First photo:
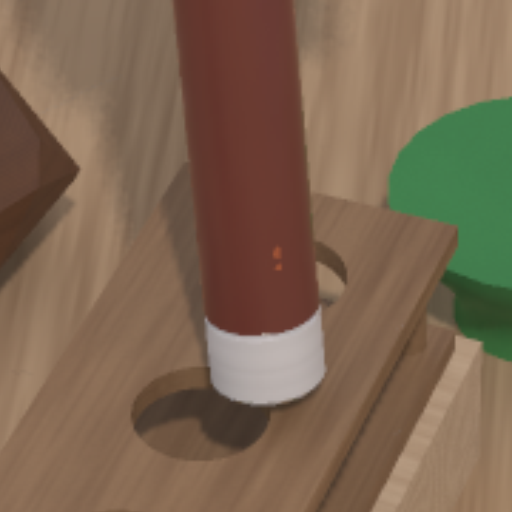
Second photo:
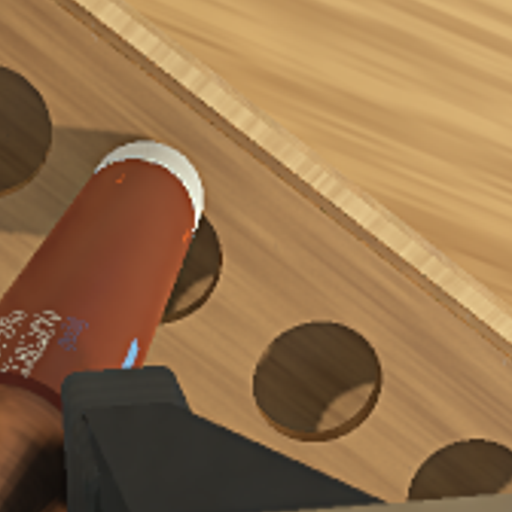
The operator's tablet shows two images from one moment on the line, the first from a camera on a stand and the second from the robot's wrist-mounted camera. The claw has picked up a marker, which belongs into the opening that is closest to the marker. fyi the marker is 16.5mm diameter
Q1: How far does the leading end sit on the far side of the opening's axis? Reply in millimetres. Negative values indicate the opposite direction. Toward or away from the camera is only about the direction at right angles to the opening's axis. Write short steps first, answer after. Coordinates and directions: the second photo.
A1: The second photo: leading end at (147, 196), opening at (155, 261)
The first photo: leading end at (268, 378), opening at (200, 413)
Let g be the gap along the axis, d the offset away from the second photo's camera, and s the offset to the right in the second photo
s ≈ 0.9 mm
In the second photo it looks -9.5 mm out along the axis: 0.28 g + 0.96 d - 0.01 s = -9.5
In the first photo it looks 4.7 mm out along the axis: 0.73 g - 0.31 d - 0.6 s = 4.7
Solving: g = 2.7 mm, d = -10.7 mm
So: -10.7
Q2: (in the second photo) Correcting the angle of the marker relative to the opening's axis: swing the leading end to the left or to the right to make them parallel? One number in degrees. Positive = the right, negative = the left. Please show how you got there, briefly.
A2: Leading end at (147, 196)
50 mm back along its center line: (88, 303)
If it were straight, that would be at (171, 300)
The difference has a component of 82.1 px to the left
At about 8.92 px/mm, that's 82.1 / 8.92 = 9.2 mm
Its rear end leans asin(9.2 / 50) = 11° that way, so its leading end points to the right
So: -11
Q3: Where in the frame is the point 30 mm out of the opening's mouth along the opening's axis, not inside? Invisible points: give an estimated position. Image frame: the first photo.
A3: (195, 253)
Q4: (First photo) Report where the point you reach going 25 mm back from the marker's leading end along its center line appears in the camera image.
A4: (254, 227)
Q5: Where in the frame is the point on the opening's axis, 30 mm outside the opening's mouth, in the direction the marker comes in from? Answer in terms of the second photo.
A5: (169, 325)
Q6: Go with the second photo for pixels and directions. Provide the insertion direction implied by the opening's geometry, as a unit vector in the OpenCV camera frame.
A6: [-0.02, -0.32, 0.95]
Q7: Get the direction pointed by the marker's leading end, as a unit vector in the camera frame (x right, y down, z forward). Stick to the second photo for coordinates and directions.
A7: [0.17, -0.32, 0.93]
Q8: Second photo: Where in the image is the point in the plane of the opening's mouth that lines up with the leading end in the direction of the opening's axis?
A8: (146, 191)
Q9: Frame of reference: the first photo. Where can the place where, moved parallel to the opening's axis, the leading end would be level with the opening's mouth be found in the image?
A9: (268, 391)
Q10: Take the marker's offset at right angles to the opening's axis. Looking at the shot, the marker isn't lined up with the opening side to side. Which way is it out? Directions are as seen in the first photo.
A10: Right
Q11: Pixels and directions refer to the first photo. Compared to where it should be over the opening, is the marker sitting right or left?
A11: right
